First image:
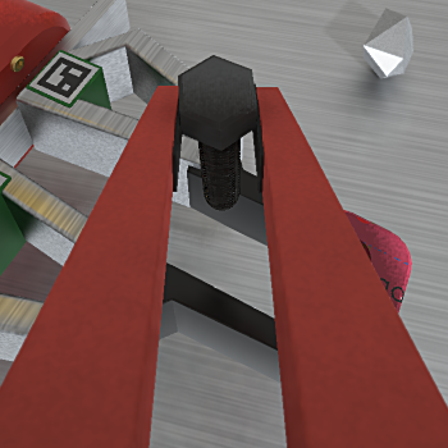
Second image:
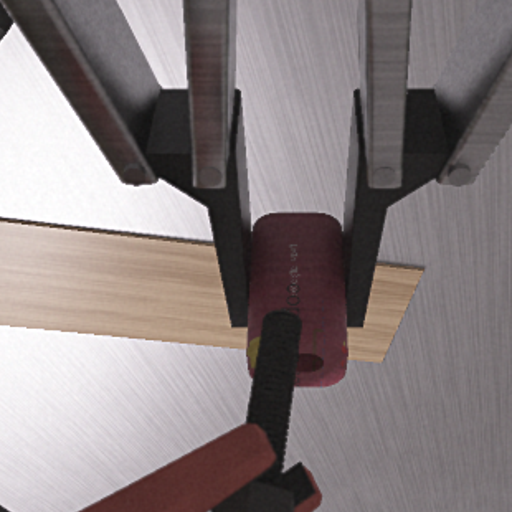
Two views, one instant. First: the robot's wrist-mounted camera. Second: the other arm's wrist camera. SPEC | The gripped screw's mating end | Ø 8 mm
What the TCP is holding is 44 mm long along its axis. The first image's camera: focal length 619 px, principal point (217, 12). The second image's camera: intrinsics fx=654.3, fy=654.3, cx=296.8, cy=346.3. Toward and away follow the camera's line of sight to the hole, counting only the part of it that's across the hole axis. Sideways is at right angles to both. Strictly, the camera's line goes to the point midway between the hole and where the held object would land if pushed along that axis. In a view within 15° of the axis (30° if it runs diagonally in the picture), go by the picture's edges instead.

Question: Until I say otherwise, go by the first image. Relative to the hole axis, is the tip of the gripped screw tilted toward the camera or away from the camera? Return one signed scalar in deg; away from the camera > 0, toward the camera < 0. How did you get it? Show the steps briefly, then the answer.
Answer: If it were straight, the gripped screw would be seen about 27° from end-on
It's seen about 22° from end-on
Its tail end leans 27 - 22 = 5° toward the camera, so its tip points away from the camera
So: 5

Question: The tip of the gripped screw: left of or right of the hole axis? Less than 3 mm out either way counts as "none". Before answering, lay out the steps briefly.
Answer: Tip at (221, 193), hole at (350, 255)
Gap along the axis ≈ 8.6 mm
Pushed straight in, it lands at (219, 210)
Its miss has a component of 138.6 px left
Scale that way ≈ 4.56 px/mm
Offset = 138.6 / 4.56 = 30.4 mm
So: left

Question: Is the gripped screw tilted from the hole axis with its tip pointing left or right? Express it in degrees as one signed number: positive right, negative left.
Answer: 2
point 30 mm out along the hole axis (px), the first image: (384, 192)
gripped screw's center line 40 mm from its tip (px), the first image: (217, 101)
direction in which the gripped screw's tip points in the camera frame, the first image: [0.02, 0.61, 0.79]
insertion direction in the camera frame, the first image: [-0.05, 0.68, 0.73]
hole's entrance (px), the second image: (305, 363)
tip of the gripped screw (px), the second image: (282, 321)
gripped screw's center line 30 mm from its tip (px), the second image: (261, 462)
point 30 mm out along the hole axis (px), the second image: (306, 481)
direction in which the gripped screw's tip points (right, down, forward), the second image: [0.11, -0.82, 0.56]
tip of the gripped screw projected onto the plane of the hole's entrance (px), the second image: (283, 286)
